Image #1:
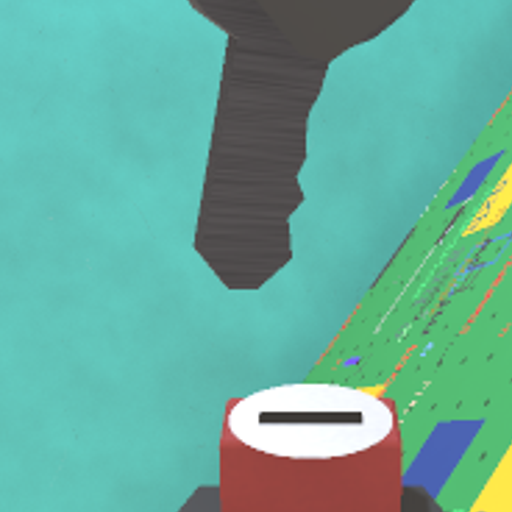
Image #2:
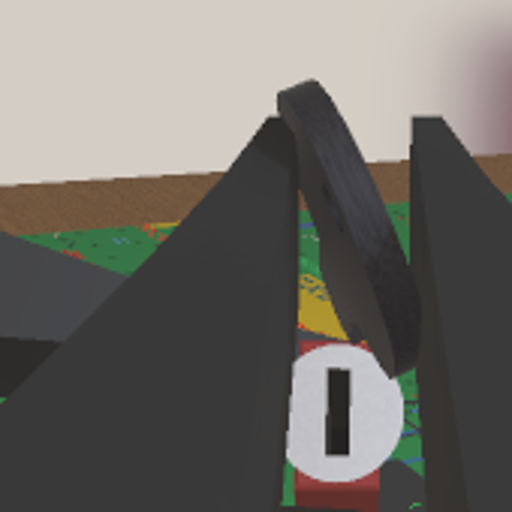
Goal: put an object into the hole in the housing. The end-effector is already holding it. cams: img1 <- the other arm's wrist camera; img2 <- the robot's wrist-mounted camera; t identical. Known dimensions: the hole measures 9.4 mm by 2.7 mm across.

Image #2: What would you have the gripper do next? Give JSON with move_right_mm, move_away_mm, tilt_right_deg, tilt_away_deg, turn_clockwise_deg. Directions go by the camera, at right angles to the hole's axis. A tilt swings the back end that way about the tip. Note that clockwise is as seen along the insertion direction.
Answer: {"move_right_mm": -0.9, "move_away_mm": -6.3, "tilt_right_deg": -1, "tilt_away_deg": 11, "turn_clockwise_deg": 25}

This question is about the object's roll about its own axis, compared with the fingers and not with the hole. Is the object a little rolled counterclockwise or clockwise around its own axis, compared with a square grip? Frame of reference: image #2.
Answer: counterclockwise
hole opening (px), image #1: [310, 418]
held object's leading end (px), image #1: [238, 285]
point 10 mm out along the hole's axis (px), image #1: [310, 315]
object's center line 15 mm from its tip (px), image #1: [268, 118]
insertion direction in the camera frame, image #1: [0.00, 0.95, 0.30]
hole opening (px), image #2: [338, 411]
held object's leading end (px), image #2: [344, 310]
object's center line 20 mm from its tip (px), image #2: [347, 264]
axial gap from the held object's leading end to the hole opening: 12.6 mm
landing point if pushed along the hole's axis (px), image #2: [345, 354]
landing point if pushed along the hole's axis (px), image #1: [241, 415]

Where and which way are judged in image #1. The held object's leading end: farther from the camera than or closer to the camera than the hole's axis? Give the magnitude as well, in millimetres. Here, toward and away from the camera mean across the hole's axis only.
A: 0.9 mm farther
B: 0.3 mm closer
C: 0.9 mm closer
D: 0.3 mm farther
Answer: A
